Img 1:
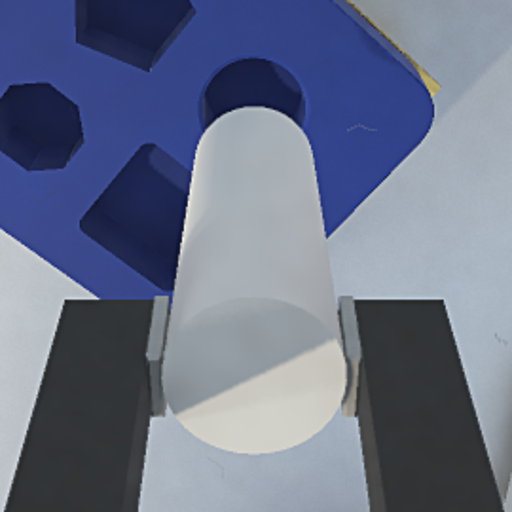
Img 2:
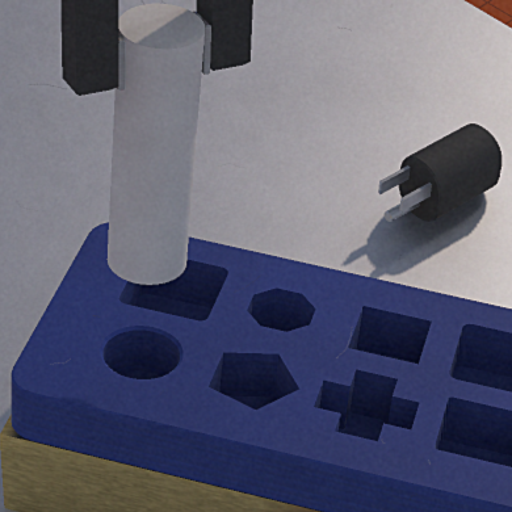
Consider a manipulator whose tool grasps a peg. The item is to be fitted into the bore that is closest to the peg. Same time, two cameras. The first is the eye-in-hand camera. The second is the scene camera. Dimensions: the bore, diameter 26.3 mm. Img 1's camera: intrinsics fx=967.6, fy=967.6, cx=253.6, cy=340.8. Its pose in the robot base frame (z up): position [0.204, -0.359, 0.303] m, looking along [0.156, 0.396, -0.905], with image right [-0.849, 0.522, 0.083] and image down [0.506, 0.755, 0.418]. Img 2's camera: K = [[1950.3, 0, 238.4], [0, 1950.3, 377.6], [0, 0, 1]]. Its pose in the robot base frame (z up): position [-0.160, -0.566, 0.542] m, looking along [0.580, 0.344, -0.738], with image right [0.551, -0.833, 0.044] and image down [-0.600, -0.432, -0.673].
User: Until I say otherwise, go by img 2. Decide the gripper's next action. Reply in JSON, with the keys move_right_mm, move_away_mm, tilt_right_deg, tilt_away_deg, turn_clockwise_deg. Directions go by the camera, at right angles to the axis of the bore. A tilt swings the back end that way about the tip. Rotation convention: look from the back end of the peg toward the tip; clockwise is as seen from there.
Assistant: {"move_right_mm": 0.1, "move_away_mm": 0.0, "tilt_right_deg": 0, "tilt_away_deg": 0, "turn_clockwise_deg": 0}
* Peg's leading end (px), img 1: [254, 165]
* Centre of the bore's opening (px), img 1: [253, 111]
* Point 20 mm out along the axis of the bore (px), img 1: [253, 136]
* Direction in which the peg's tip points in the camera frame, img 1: [0.00, -0.50, 0.87]
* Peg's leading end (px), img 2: [147, 260]
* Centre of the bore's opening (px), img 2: [141, 352]
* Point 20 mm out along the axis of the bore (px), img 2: [144, 306]
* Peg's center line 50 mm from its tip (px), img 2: [154, 132]
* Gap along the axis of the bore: 39.4 mm
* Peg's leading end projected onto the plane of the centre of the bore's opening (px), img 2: [141, 352]
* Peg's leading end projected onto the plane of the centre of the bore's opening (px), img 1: [254, 111]
